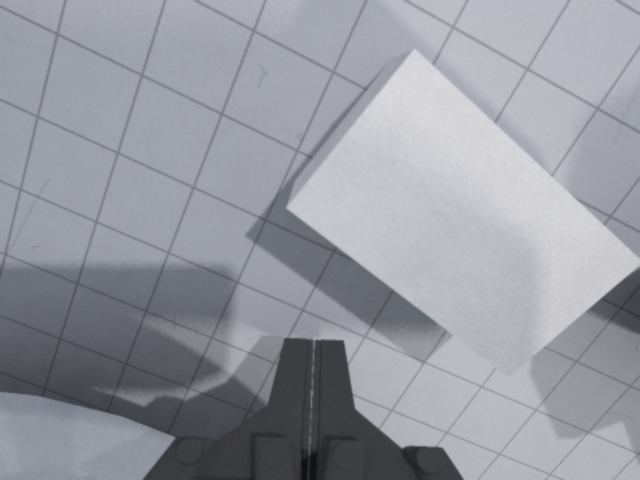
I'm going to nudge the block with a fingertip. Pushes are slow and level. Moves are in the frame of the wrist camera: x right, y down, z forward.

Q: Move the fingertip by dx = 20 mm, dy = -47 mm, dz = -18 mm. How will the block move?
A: It slides, and turns clockwise by about 25° (seen from above).

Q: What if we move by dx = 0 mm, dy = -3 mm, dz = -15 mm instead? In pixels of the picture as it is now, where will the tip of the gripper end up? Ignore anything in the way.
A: (312, 366)
